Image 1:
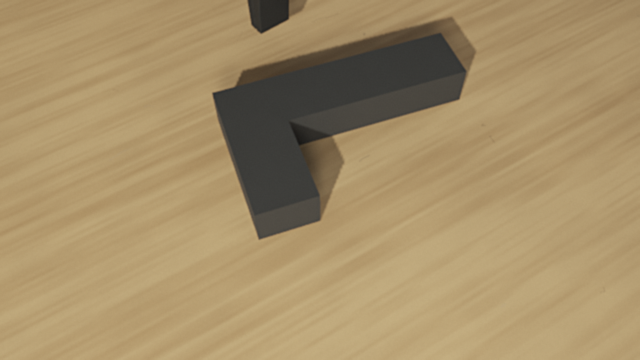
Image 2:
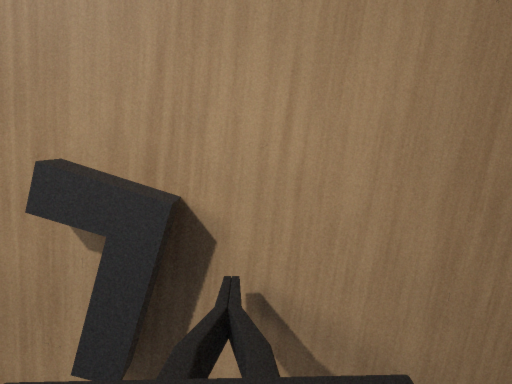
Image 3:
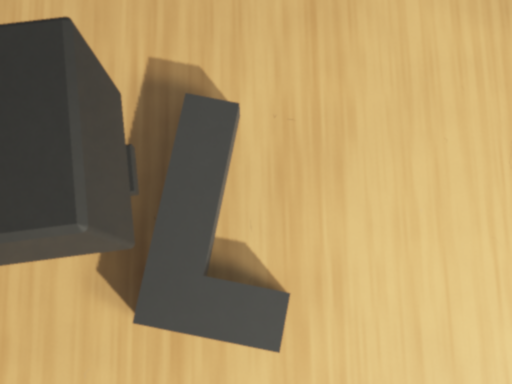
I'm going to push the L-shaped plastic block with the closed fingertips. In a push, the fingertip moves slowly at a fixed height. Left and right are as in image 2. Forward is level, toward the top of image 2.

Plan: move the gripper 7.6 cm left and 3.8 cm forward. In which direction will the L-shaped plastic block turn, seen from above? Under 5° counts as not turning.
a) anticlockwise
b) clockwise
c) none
a

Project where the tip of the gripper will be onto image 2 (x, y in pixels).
(91, 228)

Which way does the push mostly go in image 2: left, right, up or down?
left

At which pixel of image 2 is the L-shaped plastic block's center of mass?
(115, 262)

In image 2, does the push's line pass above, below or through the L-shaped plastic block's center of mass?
Above it

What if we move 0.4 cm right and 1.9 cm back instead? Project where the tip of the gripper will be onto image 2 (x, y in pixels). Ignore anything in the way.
(238, 319)

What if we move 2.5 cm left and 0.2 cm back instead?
(188, 293)
